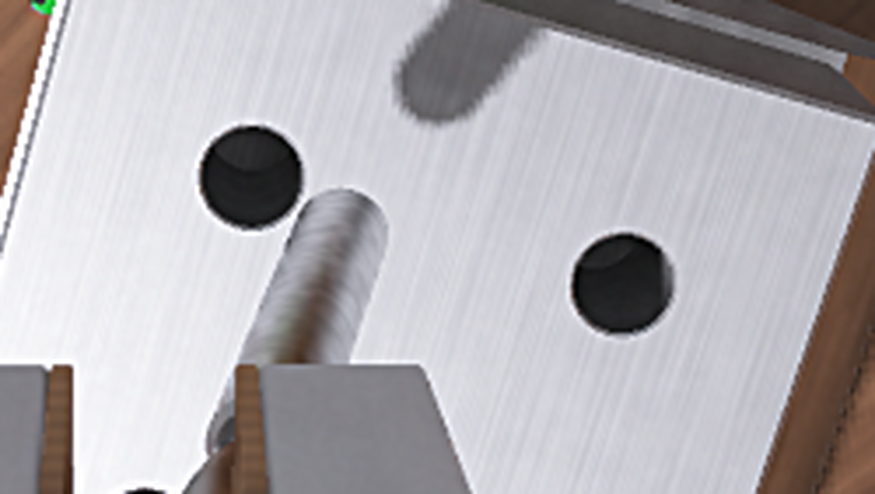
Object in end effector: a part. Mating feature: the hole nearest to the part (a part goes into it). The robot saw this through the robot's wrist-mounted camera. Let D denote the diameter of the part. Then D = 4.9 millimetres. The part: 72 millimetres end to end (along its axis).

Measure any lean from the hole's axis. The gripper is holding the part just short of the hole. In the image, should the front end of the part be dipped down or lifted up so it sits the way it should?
down

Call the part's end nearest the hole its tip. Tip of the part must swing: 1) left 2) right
1

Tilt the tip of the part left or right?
Left

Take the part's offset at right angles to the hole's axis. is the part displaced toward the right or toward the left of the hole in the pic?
toward the right

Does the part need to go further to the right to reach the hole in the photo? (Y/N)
N

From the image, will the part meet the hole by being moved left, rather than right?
Yes

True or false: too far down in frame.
True

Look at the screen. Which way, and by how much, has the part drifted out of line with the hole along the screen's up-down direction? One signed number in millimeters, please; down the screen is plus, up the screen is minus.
+0.8 mm

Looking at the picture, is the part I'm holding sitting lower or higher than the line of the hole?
lower
